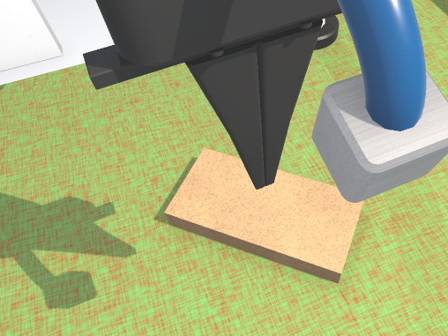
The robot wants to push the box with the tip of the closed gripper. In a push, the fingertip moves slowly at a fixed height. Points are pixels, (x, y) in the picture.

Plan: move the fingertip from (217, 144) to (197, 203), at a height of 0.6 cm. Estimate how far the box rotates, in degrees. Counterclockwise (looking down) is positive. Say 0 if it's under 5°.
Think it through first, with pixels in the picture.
In the picture, it goes mostly down.
The center of mass is at (265, 210).
The push's line passes left of the center of mass.
Pushing down, left of the center of mass, turns it counterclockwise.
Answer: 27
